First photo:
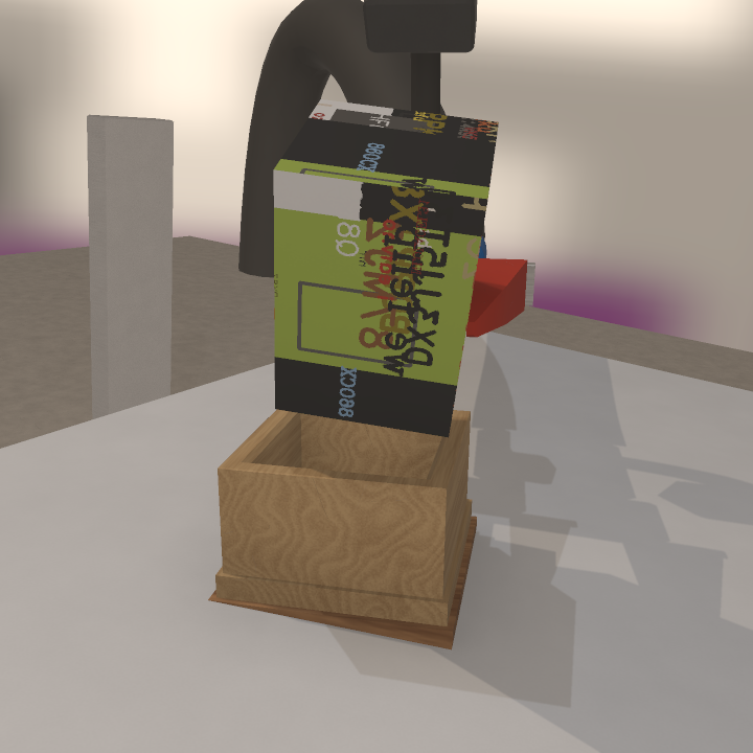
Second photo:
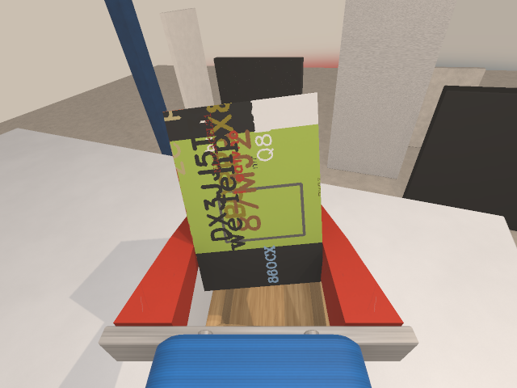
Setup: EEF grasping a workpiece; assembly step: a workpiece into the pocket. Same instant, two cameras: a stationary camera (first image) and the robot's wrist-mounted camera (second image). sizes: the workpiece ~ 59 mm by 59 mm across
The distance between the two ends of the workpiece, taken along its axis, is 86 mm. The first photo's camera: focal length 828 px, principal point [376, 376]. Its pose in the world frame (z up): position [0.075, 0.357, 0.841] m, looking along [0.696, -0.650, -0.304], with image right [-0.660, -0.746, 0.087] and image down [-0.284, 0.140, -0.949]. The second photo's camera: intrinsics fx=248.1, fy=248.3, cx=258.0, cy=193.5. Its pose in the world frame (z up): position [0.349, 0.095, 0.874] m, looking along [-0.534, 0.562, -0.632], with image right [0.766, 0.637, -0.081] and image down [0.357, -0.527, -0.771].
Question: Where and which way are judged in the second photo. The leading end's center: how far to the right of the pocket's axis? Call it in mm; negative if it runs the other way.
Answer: -7.3

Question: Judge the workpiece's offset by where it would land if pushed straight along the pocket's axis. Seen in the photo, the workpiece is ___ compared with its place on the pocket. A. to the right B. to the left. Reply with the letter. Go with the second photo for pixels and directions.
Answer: B

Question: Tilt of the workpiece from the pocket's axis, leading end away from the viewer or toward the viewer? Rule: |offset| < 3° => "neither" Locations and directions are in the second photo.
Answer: toward

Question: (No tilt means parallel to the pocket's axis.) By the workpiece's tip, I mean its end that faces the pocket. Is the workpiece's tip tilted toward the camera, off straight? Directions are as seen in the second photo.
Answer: Yes.

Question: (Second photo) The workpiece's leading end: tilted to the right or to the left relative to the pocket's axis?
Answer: right

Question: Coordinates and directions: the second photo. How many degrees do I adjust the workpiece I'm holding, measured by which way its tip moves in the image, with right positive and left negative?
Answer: -8.0°

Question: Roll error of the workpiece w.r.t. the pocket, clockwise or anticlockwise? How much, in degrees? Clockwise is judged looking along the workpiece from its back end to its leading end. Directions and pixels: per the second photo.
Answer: 3.1° anticlockwise

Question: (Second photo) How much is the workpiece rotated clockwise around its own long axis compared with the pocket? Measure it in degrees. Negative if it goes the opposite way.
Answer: -3.1

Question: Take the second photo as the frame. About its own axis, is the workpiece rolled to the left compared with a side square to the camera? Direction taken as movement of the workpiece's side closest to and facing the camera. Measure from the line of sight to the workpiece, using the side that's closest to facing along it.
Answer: yes

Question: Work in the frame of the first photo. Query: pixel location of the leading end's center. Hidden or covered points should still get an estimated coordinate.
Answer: [375, 371]

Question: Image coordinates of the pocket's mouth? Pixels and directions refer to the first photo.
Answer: [355, 436]

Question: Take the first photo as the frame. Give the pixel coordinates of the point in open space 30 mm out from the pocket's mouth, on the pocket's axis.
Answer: [356, 358]

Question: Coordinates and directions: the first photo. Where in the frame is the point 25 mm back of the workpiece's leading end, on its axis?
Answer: [380, 313]

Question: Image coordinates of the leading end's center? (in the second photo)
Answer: [263, 252]

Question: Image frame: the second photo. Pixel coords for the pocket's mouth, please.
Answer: [273, 277]

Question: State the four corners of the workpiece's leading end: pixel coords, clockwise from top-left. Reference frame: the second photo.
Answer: [222, 233], [304, 225], [323, 281], [204, 291]

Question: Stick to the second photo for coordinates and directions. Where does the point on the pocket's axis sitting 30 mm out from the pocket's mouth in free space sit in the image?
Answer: [275, 248]

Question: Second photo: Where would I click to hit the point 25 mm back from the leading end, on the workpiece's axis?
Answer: [258, 215]

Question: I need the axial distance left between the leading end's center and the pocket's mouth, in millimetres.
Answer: 25.7

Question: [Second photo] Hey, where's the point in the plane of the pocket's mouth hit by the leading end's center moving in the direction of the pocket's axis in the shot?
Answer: [262, 276]

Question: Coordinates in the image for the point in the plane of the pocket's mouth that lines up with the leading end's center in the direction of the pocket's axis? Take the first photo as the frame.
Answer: [375, 438]
